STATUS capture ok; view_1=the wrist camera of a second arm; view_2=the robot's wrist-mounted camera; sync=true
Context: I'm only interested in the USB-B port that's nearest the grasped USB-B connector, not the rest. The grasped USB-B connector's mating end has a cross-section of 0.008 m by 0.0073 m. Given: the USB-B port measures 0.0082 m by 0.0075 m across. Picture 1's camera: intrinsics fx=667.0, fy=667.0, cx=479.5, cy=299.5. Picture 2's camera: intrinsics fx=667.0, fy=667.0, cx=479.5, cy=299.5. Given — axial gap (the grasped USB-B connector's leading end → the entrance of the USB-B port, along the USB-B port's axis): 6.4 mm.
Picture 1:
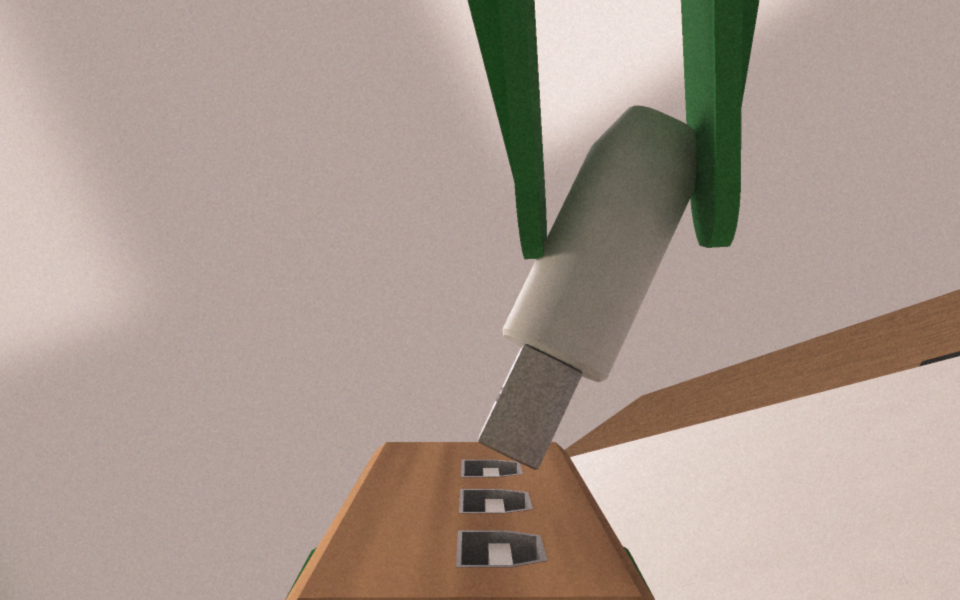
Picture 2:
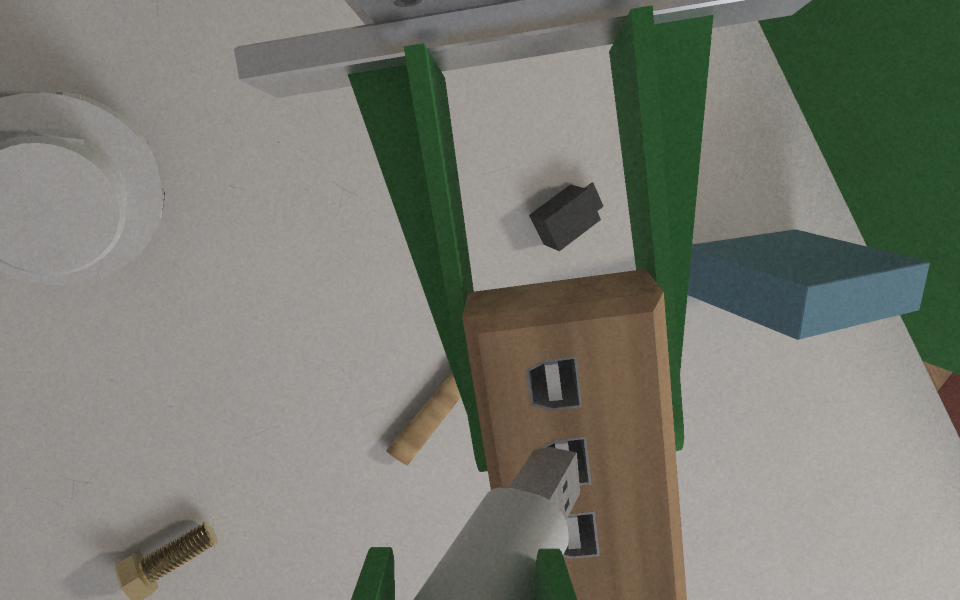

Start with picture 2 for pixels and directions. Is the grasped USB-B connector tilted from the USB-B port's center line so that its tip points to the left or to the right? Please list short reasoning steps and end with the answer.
Tip at (557, 467)
20 mm back along its center line: (503, 558)
If it were straight, that would be at (567, 547)
The difference has a component of 65.9 px to the left
At about 7.52 px/mm, that's 65.9 / 7.52 = 8.8 mm
Its back end leans asin(8.8 / 20) = 26° that way, so its tip points to the right
Answer: right
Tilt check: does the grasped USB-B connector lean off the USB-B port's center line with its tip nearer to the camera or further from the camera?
nearer
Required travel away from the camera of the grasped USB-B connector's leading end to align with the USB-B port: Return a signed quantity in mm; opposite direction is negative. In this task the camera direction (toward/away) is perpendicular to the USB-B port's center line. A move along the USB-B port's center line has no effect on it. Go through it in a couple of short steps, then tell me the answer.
Picture 2: tip at (557, 467), USB-B port at (563, 463)
Picture 1: tip at (506, 453), USB-B port at (495, 500)
Let g be the gap along the axis, d the offset away from picture 2's camera, and s the offset to the right in picture 2
s ≈ -1.2 mm
In picture 2 it looks 0.5 mm out along the axis: 0.51 g + 0.86 d + 0.01 s = 0.5
In picture 1 it looks 5.1 mm out along the axis: 0.95 g + 0.3 d - 0.01 s = 5.1
Solving: g = 6.4 mm, d = -3.2 mm
Answer: 3.2
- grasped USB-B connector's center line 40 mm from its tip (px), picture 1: (650, 149)
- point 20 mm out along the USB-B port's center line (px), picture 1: (495, 332)
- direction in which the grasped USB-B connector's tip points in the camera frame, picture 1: [-0.44, 0.89, -0.11]
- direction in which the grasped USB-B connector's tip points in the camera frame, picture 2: [0.46, -0.42, 0.78]
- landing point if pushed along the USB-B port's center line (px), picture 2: (554, 447)
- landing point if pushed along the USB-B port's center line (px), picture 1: (506, 509)
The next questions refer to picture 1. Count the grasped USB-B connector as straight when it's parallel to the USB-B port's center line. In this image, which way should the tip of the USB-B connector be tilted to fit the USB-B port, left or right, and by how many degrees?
Right, 26 degrees
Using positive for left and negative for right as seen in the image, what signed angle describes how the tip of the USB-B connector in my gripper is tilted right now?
26°
